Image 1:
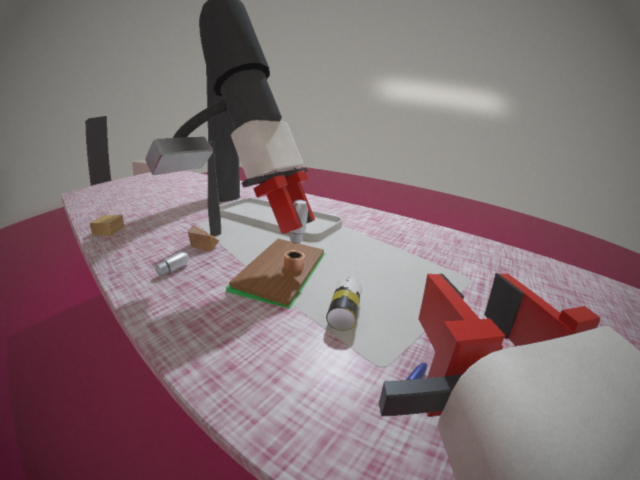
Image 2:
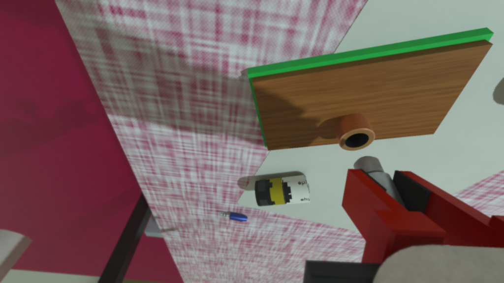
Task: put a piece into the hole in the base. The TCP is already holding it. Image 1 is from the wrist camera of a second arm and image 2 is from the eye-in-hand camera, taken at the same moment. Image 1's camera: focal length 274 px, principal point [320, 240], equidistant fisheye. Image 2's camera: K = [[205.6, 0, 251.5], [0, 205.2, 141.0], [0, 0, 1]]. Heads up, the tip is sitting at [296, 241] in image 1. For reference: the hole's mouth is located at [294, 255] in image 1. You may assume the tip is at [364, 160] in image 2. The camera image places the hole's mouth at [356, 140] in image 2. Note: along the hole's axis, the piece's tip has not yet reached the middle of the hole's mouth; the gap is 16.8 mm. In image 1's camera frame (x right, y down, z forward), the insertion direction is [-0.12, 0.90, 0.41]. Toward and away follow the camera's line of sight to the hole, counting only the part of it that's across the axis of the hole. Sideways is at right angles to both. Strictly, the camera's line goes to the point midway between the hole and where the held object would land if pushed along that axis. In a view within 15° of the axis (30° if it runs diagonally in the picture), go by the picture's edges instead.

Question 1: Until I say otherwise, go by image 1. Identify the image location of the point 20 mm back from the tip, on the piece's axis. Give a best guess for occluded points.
[297, 224]
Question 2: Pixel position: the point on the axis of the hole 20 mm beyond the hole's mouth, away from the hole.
[296, 239]
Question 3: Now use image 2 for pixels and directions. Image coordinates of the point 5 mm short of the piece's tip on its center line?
[367, 167]
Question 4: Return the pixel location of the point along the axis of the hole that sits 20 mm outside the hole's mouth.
[366, 165]
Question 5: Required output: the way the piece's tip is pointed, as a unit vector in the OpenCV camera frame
[0.03, -0.75, 0.66]
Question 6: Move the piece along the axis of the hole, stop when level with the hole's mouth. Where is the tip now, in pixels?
[356, 140]
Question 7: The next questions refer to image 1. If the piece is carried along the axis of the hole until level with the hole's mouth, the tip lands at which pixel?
[294, 255]
